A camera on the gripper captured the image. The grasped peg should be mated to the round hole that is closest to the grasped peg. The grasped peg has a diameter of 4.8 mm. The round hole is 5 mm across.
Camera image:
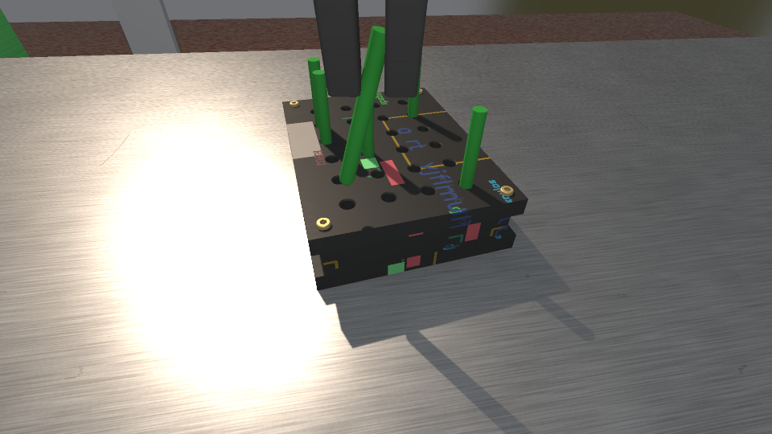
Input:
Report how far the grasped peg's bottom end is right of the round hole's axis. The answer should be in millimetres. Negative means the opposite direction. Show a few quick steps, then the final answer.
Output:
Tip at x=345, y=183, round hole at x=347, y=204
Gap along the axis ≈ 10.5 mm
Pushed straight in, it lands at x=347, y=209
Its miss has a component of 0.5 px left
Scale that way ≈ 3.01 px/mm
Offset = 0.5 / 3.01 = 0.2 mm
Final answer: -0.2

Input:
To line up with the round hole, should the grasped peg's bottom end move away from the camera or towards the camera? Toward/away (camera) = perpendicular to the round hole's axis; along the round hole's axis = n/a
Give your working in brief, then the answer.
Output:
Tip at x=345, y=183, round hole at x=347, y=204
Gap along the axis ≈ 10.5 mm
Pushed straight in, it lands at x=347, y=209
Its miss has a component of 5.5 px towards the camera
Scale that way ≈ 1.89 px/mm
Offset = 5.5 / 1.89 = 2.9 mm
Final answer: away

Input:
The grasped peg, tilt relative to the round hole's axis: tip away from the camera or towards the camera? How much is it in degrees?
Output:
3° away

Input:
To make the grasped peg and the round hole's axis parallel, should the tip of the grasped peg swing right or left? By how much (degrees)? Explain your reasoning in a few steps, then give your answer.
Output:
Tip at x=345, y=183
30 mm back along its center line: x=366, y=94
If it were straight, that would be at x=338, y=89
The difference has a component of 27.6 px right
At about 3.85 px/mm, that's 27.6 / 3.85 = 7.2 mm
Its tail end leans asin(7.2 / 30) = 14° that way, so its tip points left
Final answer: 14° right
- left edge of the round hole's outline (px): x=340, y=204
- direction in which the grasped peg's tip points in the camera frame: [-0.26, 0.72, 0.64]
